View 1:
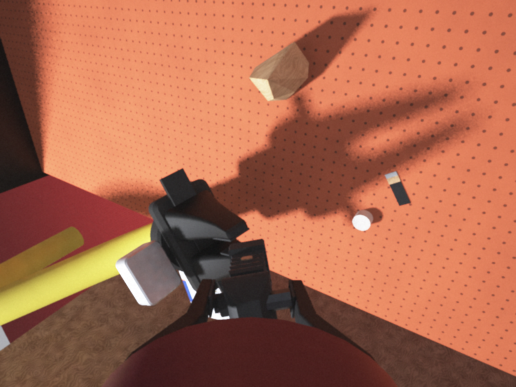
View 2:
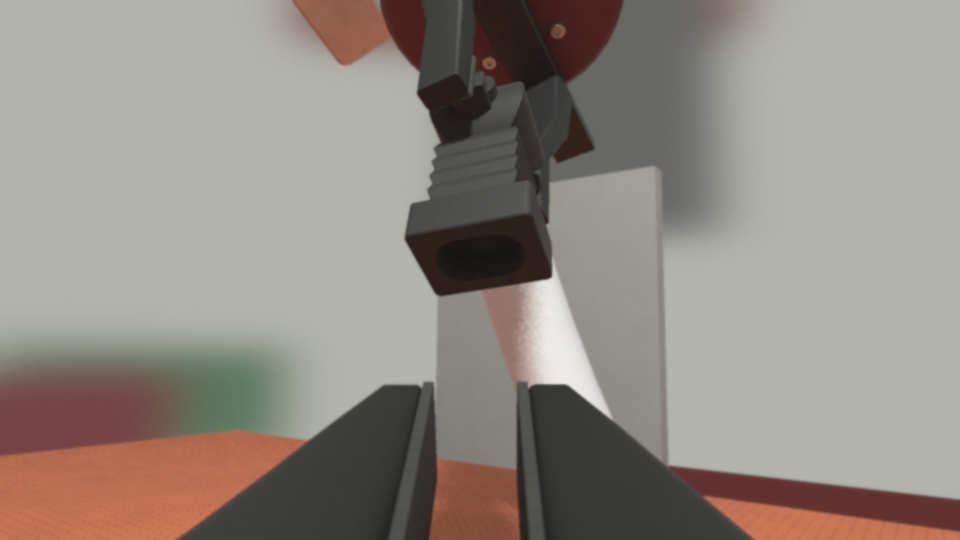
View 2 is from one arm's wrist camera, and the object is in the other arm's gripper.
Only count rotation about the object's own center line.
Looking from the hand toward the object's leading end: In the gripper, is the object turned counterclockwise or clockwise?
counterclockwise

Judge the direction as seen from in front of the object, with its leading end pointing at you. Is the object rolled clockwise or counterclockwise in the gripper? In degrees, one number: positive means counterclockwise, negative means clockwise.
-11

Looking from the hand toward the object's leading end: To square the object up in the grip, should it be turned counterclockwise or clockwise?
clockwise
